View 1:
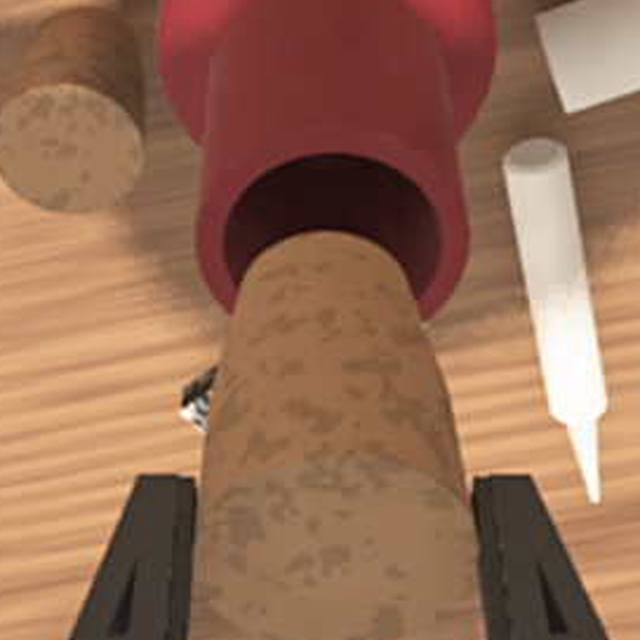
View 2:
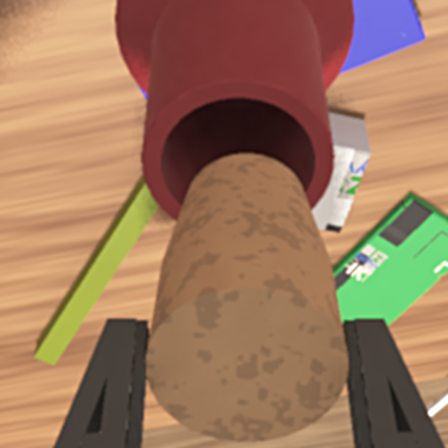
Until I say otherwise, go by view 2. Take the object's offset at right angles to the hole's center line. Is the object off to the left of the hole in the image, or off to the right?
It's off to the right.
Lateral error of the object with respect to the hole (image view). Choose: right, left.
Right
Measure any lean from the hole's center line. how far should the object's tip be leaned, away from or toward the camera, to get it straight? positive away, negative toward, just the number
-2.9°
